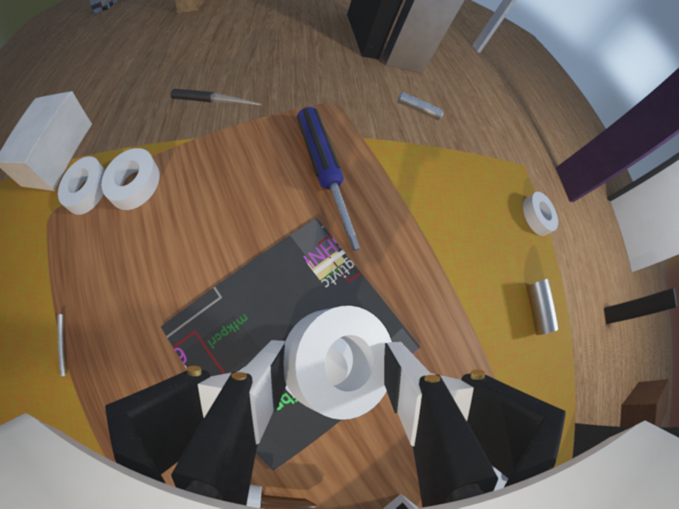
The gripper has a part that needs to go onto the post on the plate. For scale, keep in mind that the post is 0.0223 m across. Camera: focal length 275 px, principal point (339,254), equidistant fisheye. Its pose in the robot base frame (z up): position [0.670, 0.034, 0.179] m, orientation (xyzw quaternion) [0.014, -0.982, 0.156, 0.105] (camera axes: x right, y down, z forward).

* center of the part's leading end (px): (331,360)
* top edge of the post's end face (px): (326,347)
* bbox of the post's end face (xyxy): [304, 347, 347, 390]
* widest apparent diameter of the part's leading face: 101 px
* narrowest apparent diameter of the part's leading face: 90 px
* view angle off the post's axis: 11°
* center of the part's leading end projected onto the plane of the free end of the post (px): (326,359)
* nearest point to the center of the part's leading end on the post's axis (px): (330,371)

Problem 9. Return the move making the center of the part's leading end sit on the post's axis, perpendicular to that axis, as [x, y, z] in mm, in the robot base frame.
[0.3, 5.2, 0.0]

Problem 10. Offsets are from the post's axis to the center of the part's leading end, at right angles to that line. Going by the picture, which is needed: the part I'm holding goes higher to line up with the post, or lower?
lower

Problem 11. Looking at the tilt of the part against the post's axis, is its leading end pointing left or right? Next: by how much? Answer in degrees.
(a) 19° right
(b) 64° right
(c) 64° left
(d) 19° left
d

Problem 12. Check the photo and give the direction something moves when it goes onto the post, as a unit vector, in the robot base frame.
[0.00, 0.00, -1.00]
